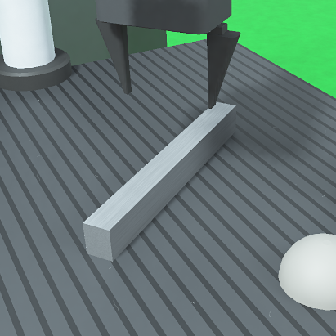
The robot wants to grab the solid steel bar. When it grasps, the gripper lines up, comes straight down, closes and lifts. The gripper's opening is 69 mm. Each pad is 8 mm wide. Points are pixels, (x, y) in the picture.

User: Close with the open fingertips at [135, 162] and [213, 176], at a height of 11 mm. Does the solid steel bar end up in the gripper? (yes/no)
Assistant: yes
